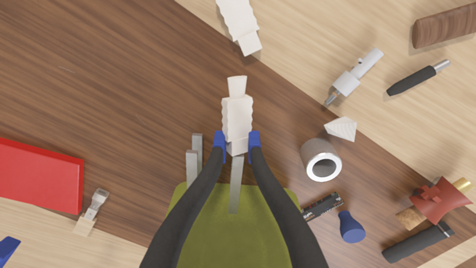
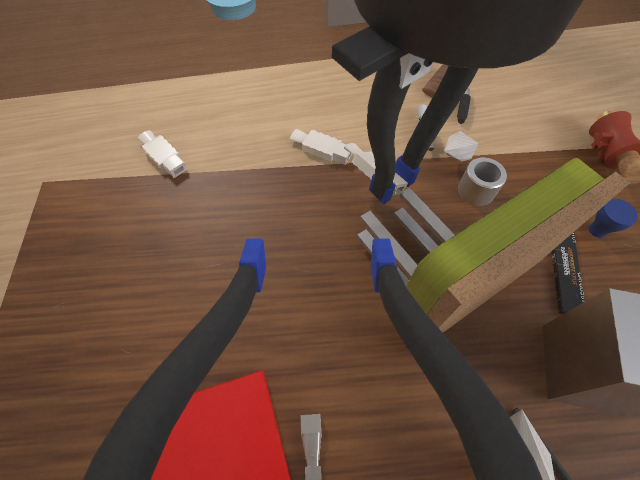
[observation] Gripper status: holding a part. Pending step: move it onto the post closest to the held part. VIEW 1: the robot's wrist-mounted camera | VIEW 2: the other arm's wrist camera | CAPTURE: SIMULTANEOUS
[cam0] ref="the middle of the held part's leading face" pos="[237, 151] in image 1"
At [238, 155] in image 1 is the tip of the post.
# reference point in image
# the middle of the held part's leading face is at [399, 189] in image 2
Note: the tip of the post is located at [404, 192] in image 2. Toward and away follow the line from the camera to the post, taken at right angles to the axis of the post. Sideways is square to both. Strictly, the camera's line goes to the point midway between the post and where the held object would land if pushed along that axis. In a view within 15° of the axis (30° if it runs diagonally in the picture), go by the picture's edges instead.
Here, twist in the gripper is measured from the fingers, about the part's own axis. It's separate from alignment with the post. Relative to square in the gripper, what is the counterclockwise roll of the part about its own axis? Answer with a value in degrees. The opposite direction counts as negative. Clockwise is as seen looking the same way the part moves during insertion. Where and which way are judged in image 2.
30
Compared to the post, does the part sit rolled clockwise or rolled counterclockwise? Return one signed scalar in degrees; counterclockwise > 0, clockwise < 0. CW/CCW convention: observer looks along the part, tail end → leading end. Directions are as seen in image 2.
30
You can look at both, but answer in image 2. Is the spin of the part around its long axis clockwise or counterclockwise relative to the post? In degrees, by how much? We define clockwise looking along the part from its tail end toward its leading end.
30° counterclockwise
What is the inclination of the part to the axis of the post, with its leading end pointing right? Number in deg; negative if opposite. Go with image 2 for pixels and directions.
5
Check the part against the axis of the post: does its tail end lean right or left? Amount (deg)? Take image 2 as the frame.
5° left
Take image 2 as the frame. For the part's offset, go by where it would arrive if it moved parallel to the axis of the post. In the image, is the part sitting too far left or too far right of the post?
Left
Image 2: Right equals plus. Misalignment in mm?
-1.1 mm
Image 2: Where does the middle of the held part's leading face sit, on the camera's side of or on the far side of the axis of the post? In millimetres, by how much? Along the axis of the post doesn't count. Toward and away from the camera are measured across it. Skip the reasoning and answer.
0.8 mm to the camera's side
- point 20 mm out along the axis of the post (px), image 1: [241, 130]
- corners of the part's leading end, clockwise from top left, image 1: [225, 150], [241, 145], [248, 151], [232, 156]
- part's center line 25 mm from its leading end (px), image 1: [237, 118]
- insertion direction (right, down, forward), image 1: [-0.08, 0.87, 0.49]
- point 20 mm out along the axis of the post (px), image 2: [386, 172]
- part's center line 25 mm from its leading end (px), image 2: [374, 168]
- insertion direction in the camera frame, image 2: [0.55, 0.73, -0.40]
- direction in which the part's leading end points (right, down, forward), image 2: [0.62, 0.66, -0.42]
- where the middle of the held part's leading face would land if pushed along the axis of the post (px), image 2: [402, 192]
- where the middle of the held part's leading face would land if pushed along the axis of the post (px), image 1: [236, 154]
